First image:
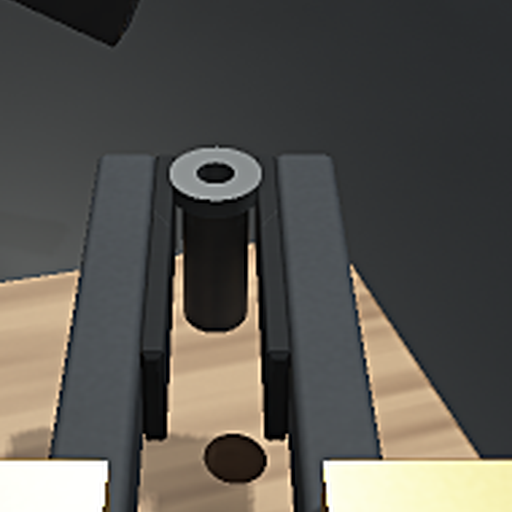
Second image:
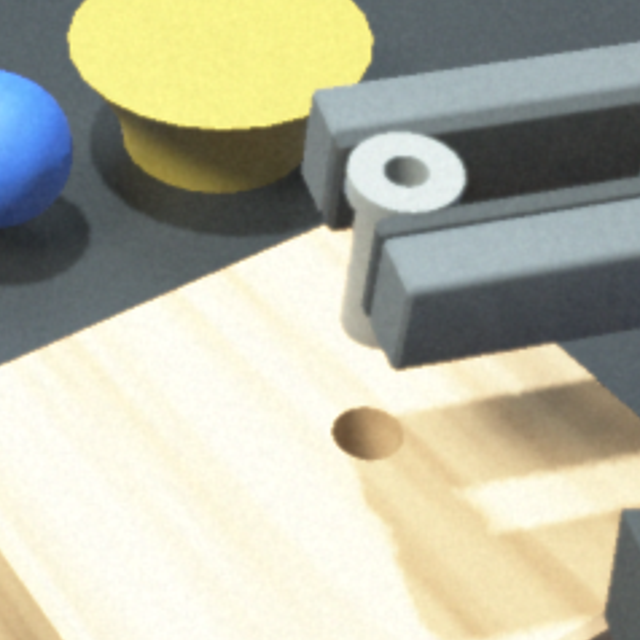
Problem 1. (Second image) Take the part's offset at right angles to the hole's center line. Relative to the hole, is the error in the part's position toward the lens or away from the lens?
Toward the lens

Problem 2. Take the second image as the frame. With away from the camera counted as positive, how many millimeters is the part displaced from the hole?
-4 mm

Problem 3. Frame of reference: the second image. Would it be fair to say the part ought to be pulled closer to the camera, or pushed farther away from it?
pushed

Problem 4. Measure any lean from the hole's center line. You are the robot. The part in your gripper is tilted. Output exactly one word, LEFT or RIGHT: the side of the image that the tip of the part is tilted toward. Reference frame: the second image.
LEFT

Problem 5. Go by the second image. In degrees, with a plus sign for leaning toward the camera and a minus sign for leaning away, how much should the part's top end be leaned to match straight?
-4°

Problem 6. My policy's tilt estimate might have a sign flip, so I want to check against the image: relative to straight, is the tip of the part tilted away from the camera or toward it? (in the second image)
The tip is tilted away from the camera.
